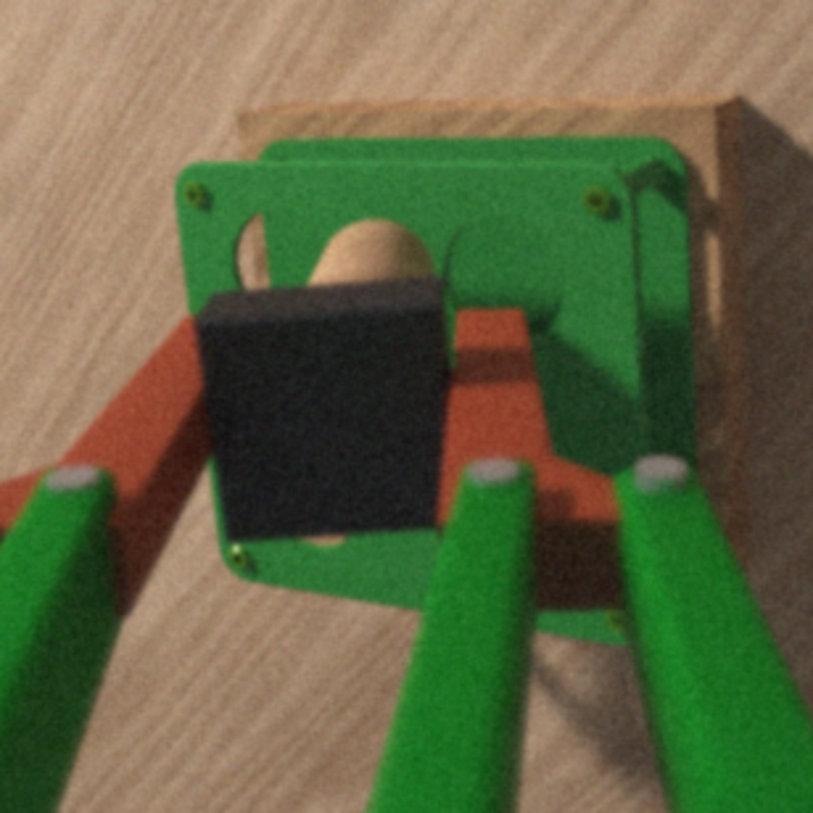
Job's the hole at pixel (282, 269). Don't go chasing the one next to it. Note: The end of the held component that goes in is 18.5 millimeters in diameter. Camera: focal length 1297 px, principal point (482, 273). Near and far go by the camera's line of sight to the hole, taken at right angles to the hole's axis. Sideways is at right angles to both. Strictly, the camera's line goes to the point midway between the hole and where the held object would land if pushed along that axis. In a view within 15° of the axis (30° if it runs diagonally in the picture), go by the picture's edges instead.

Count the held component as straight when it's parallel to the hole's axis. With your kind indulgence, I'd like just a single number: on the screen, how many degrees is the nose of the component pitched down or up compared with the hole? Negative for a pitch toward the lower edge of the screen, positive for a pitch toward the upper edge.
+12°
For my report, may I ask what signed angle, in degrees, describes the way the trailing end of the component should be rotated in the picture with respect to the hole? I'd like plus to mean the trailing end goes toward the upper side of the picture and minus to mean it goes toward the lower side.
+12°
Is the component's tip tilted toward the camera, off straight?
No.
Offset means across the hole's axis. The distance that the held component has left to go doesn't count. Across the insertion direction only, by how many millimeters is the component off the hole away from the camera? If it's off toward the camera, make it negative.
-22.7 mm
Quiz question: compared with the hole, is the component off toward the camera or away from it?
Toward it
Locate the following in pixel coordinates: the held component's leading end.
(377, 275)
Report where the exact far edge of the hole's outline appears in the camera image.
(238, 290)
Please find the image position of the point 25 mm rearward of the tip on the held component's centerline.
(362, 324)
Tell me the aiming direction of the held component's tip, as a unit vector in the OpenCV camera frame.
[0.01, -0.28, 0.96]
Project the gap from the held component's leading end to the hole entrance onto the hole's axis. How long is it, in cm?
0.80 cm
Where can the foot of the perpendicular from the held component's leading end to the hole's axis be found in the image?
(255, 281)
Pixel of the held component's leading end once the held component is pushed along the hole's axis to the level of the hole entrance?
(401, 264)
